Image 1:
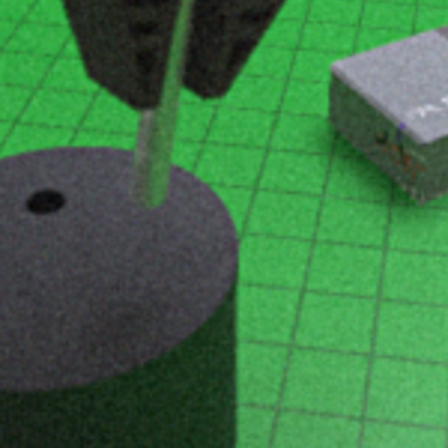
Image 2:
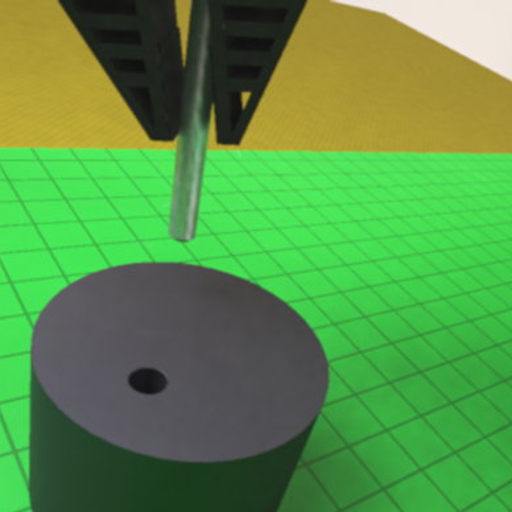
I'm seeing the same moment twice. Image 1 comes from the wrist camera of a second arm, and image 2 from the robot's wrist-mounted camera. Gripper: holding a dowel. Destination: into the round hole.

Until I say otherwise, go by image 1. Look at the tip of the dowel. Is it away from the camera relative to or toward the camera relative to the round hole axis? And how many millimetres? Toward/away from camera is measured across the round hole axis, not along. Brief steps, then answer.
Image 1: tip at (146, 199), round hole at (45, 201)
Image 2: tip at (181, 238), round hole at (148, 379)
Let g be the gap along the axis, d the offset away from image 1's camera, and s the offset to the right in image 1
s ≈ 14.6 mm
In image 1 it looks -1.5 mm out along the axis: 0.79 g + 0.61 d - 0.03 s = -1.5
In image 2 it looks 26.6 mm out along the axis: 0.71 g - 0.54 d + 0.46 s = 26.6
Solving: g = 13.4 mm, d = -19.1 mm
So: toward, 19.1 mm
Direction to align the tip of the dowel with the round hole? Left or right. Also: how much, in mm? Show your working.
Tip at (146, 199), round hole at (45, 201)
Gap along the axis ≈ 13.6 mm
Pushed straight in, it lands at (149, 274)
Its miss has a component of 99.5 px right
Scale that way ≈ 6.84 px/mm
Offset = 99.5 / 6.84 = 14.5 mm
So: left, 14.5 mm
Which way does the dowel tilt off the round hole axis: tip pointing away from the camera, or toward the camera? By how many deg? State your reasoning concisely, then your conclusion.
Tip at (146, 199)
10 mm back along its center line: (154, 142)
If it were straight, that would be at (144, 140)
The difference has a component of 2.5 px toward the camera
At about 4.33 px/mm, that's 2.5 / 4.33 = 0.6 mm
Its upper end leans asin(0.6 / 10) = 3° that way, so its tip points away from the camera
So: away, 3°
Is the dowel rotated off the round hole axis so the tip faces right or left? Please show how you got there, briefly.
Tip at (146, 199)
10 mm back along its center line: (154, 142)
If it were straight, that would be at (144, 140)
The difference has a component of 9.4 px right
At about 7.46 px/mm, that's 9.4 / 7.46 = 1.3 mm
Its upper end leans asin(1.3 / 10) = 7° that way, so its tip points left
So: left
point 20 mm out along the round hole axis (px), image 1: (36, 93)
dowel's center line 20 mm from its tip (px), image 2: (193, 130)
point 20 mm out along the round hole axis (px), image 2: (165, 283)
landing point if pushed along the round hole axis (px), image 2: (170, 295)
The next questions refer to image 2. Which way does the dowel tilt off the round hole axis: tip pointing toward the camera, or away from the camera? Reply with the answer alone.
toward
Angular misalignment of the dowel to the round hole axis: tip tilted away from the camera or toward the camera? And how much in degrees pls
toward, 7°
